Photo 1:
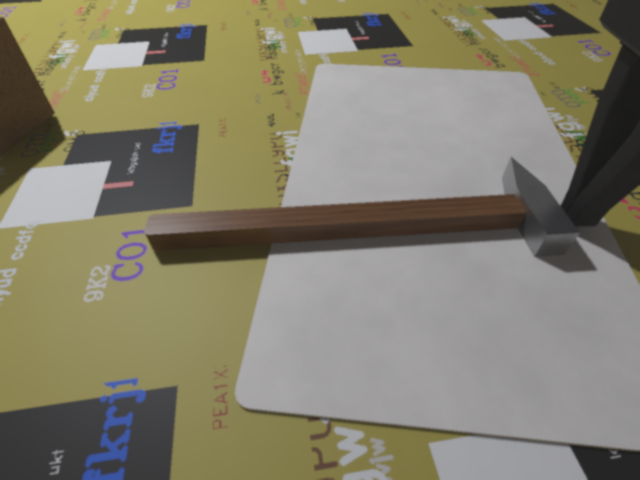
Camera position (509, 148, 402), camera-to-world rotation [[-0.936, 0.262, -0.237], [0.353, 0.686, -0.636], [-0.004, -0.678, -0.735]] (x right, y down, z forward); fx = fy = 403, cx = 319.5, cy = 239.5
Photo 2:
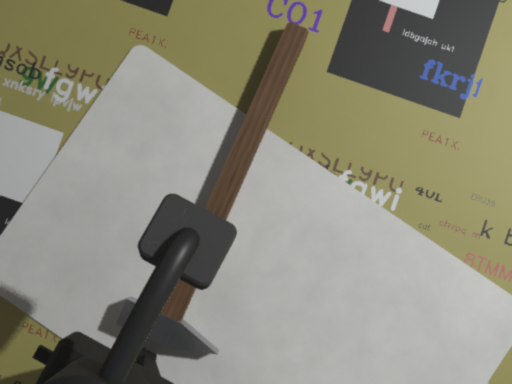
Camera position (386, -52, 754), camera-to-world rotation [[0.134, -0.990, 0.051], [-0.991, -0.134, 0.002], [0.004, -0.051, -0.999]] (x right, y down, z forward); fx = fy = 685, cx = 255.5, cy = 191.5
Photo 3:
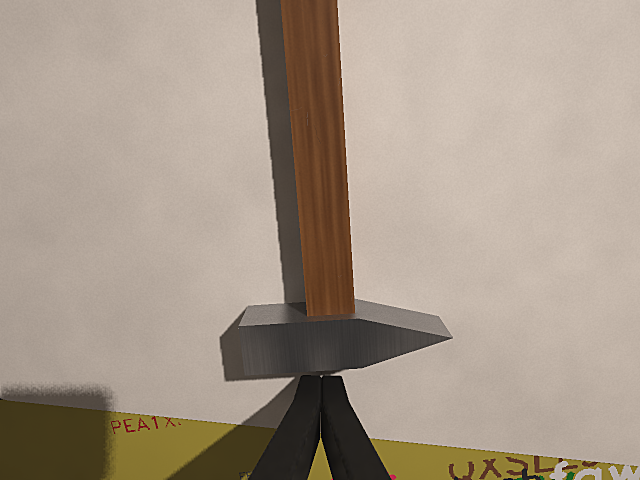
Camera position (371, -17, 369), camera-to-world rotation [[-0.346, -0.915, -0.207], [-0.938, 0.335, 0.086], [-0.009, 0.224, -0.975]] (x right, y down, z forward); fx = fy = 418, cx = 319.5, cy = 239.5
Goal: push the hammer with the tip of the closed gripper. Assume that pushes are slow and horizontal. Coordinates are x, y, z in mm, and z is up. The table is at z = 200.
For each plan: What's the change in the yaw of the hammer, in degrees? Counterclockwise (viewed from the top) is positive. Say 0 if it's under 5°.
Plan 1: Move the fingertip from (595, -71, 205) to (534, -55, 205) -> 0
